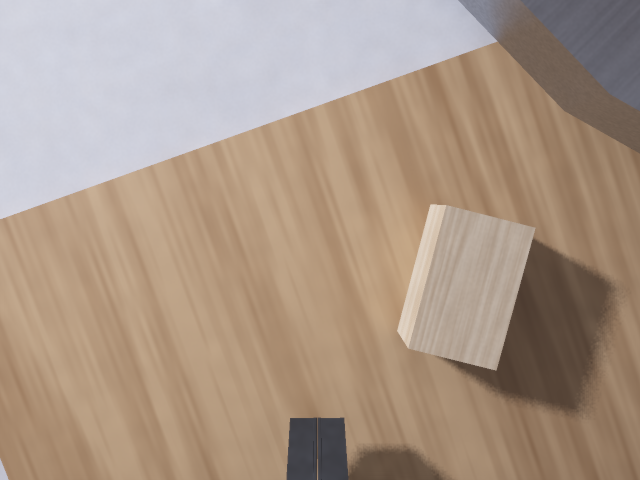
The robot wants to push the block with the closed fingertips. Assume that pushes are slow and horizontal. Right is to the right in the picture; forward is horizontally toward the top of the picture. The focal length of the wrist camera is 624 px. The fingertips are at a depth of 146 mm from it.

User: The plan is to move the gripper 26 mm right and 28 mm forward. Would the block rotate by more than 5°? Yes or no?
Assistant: No
